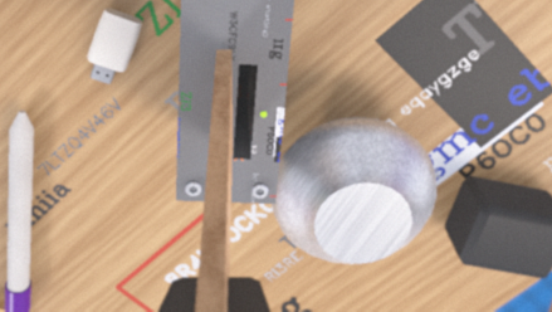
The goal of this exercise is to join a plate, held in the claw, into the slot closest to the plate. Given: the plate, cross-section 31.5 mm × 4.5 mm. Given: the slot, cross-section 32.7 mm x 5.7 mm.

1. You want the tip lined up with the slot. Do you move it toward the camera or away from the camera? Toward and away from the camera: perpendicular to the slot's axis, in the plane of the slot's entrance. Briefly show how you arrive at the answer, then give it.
Tip at [224, 96], slot at [245, 113]
Gap along the axis ≈ 0.7 mm
Pushed straight in, it lands at [224, 95]
Its miss has a component of 18.0 px toward the camera
Scale that way ≈ 2.93 px/mm
Offset = 18.0 / 2.93 = 6.1 mm
Final answer: away

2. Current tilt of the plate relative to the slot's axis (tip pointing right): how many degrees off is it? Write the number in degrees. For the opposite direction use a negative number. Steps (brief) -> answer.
Tip at [224, 96]
50 mm back along its center line: [219, 207]
If it were straight, that would be at [224, 202]
The difference has a component of 5.0 px left
At about 4.42 px/mm, that's 5.0 / 4.42 = 1.1 mm
Its back end leans asin(1.1 / 50) = 1° that way, so its tip points right
Final answer: 1

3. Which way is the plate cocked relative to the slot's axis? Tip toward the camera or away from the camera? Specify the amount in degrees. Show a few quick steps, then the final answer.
Tip at [224, 96]
50 mm back along its center line: [219, 207]
If it were straight, that would be at [224, 202]
The difference has a component of 5.5 px away from the camera
At about 3.67 px/mm, that's 5.5 / 3.67 = 1.5 mm
Its back end leans asin(1.5 / 50) = 2° that way, so its tip points toward the camera
Final answer: toward, 2°

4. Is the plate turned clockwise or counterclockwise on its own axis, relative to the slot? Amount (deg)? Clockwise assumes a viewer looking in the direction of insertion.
counterclockwise, 3°
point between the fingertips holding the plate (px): [216, 284]
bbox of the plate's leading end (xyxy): [216, 49, 232, 141]
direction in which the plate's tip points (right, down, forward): [0.00, -0.38, 0.93]
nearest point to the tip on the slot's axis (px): [245, 114]
